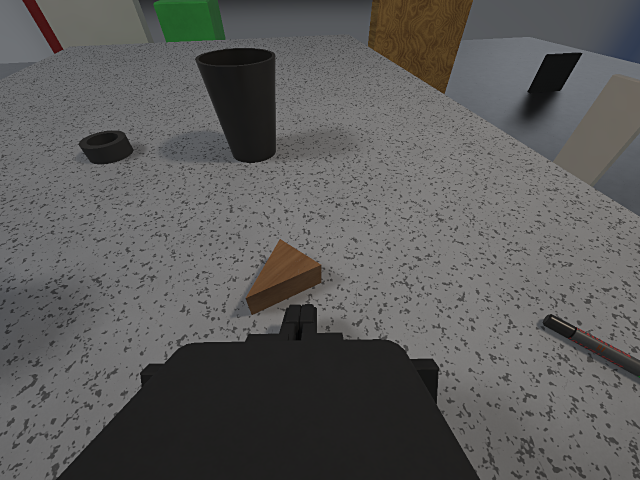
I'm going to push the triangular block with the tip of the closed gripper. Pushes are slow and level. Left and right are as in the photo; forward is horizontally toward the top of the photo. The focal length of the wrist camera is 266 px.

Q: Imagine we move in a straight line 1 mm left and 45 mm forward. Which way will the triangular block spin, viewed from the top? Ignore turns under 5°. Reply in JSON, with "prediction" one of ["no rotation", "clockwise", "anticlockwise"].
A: {"prediction": "anticlockwise"}
